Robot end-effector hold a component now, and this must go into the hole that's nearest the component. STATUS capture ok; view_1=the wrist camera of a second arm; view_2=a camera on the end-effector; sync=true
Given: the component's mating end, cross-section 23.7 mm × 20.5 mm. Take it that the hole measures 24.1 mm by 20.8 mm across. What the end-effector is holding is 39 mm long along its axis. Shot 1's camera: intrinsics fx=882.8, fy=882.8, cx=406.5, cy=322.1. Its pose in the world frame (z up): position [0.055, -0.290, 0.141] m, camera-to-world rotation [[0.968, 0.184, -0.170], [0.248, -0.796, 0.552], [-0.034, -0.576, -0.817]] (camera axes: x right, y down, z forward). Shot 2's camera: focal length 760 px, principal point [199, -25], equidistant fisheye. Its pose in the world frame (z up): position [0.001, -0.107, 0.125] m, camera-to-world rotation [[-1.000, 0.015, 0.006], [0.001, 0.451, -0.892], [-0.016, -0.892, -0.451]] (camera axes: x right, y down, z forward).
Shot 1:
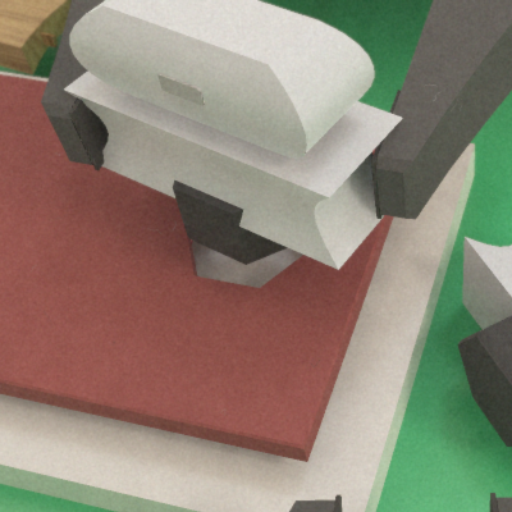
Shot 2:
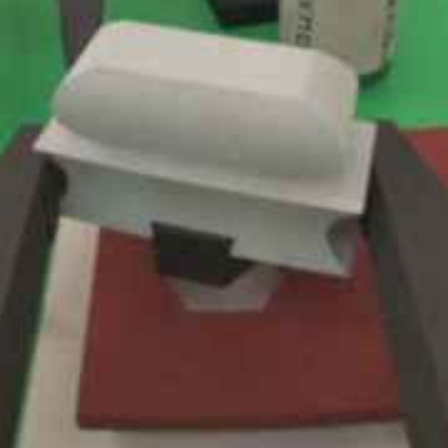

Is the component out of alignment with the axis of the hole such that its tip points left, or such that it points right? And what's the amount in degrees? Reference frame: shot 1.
left, 2°

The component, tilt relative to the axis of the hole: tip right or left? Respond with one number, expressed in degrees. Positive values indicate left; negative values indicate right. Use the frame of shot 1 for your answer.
2

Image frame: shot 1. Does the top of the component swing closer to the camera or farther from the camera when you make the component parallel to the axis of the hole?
closer

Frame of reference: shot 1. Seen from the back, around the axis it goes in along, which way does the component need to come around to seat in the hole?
Counterclockwise

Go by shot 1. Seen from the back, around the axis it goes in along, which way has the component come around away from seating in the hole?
Clockwise

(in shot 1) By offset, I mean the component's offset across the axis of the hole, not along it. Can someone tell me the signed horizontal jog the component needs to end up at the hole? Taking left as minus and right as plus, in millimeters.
-2.0 mm

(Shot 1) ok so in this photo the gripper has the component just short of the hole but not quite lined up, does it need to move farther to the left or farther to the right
farther to the left

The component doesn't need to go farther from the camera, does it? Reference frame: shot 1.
Yes, it does.

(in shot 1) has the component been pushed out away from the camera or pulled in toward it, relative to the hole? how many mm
pulled in toward the camera, 1.8 mm
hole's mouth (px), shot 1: [247, 236]
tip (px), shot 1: [254, 216]
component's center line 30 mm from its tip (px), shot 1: [221, 67]
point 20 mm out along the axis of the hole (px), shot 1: [225, 154]
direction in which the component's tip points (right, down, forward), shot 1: [0.02, 0.62, 0.78]
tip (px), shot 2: [207, 238]
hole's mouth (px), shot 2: [223, 265]
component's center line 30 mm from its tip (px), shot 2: [207, 106]
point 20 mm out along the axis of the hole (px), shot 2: [223, 183]
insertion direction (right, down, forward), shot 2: [0.02, 0.89, 0.45]
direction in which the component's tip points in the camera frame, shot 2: [0.01, 0.86, 0.50]
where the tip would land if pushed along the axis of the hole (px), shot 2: [208, 263]
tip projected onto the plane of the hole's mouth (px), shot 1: [260, 241]
